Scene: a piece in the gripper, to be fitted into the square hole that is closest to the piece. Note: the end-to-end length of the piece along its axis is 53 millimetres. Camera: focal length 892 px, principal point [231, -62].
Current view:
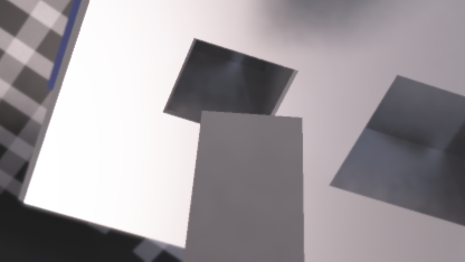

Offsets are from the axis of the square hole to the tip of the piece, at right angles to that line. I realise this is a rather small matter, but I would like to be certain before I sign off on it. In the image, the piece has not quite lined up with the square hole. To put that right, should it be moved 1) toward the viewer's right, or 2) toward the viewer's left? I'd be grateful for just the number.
2

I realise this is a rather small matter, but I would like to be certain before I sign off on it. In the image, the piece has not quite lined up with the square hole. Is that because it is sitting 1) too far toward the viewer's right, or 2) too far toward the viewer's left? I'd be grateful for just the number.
1

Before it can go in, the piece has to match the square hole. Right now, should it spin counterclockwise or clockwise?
clockwise

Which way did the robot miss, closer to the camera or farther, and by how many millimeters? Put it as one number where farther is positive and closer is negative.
-2 mm

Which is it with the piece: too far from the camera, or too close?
Too close to the camera, 2 mm.

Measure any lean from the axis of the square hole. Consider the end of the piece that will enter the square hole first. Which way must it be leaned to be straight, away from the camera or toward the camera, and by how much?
Toward the camera, 2°
